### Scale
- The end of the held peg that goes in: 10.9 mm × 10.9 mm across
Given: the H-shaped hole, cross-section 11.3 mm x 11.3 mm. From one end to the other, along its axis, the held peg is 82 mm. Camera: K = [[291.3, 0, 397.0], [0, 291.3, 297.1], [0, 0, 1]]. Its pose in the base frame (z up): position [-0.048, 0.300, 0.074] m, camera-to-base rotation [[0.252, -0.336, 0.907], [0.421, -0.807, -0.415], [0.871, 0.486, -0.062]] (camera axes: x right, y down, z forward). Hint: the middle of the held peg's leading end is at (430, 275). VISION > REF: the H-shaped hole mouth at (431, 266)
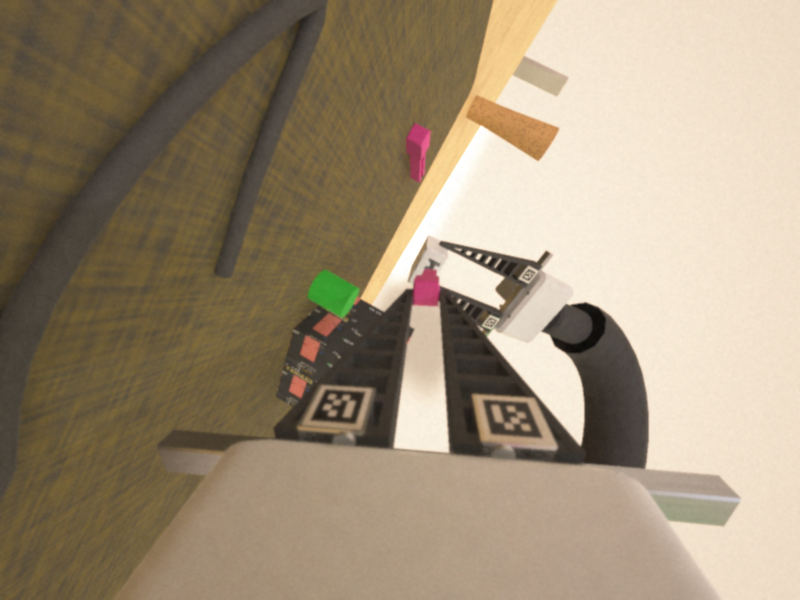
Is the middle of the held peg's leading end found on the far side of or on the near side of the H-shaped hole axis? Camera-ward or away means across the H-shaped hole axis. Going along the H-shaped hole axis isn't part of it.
Far side
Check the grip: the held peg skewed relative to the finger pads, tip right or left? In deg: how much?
Right, 2°
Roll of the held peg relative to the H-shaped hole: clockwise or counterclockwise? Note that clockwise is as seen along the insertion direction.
Counterclockwise
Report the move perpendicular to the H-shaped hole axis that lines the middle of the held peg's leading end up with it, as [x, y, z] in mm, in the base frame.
[0.0, 1.8, 0.1]
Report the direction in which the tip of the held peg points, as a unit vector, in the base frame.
[0.98, -0.18, -0.04]
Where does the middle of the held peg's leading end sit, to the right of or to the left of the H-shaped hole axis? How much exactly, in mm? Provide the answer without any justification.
Left, 0.9 mm
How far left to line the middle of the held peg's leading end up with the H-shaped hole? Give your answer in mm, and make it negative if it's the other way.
-0.9
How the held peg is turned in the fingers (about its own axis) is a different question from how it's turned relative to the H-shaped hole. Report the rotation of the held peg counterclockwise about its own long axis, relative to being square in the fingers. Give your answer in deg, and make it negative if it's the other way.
0
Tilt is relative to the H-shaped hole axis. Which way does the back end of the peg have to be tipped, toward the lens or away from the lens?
Away from the lens
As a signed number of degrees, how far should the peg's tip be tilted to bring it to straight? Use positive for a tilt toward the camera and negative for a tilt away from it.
+12°
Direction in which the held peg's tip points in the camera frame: [0.14, -0.20, 0.97]
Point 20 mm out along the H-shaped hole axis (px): (431, 273)
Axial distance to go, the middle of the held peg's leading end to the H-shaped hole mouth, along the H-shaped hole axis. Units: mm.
Hard to tell at this size: about 0 to 27 mm. A closer look would help.
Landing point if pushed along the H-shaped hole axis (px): (430, 267)
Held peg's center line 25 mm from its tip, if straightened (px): (429, 286)
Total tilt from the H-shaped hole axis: 12°
